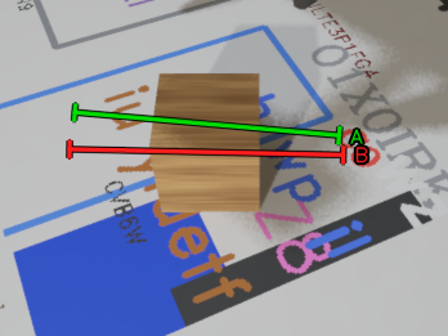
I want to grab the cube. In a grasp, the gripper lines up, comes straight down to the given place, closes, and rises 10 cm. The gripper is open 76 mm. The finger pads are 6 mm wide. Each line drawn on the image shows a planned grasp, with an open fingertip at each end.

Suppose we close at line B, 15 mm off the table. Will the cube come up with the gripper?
Yes
